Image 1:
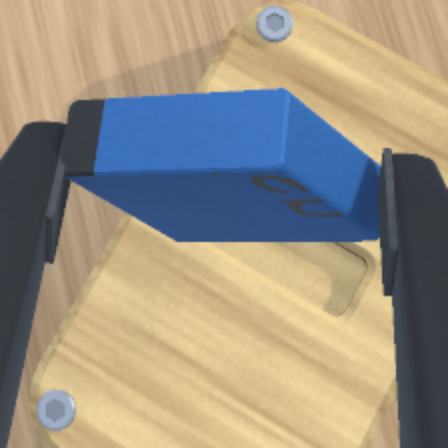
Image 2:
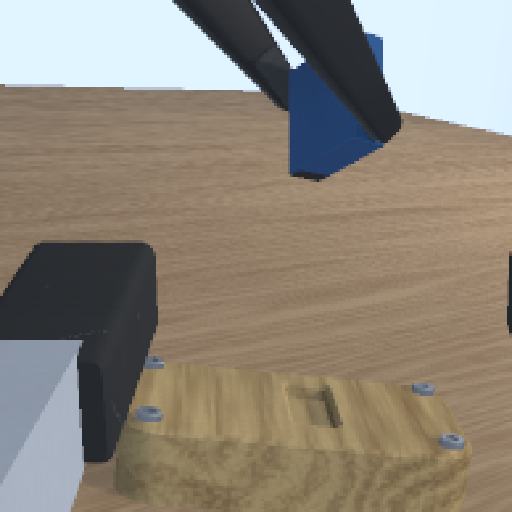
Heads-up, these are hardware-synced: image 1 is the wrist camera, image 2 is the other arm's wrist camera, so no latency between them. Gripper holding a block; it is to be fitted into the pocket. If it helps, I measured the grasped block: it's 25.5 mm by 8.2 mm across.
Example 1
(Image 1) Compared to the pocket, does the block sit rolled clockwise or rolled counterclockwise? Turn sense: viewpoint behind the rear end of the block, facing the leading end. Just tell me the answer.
Counterclockwise

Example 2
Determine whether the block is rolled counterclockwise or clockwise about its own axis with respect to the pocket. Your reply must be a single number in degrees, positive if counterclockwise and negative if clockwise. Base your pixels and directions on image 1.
25

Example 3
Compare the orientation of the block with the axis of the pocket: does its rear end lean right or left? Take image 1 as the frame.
Left

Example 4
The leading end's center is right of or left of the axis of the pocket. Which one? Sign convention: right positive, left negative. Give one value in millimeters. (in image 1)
-1.9

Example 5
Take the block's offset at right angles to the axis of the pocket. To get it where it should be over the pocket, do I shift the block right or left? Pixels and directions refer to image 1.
right

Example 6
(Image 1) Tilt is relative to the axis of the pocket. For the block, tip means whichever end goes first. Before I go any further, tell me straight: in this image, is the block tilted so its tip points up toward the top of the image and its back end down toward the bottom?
No

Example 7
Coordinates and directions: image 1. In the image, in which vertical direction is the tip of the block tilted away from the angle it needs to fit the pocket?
Down
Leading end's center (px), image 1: (277, 205)
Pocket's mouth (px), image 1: (273, 242)
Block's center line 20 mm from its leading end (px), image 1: (190, 146)
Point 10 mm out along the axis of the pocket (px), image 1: (276, 235)
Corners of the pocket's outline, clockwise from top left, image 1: (208, 166), (372, 261), (341, 320), (176, 223)
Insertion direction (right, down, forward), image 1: [0.04, 0.33, 0.94]
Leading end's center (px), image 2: (335, 161)
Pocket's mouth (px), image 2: (310, 402)
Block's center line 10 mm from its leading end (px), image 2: (335, 117)
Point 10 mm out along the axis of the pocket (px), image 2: (317, 359)
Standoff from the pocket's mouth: 53.2 mm
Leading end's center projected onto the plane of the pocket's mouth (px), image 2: (302, 400)
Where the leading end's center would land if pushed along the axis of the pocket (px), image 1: (261, 249)
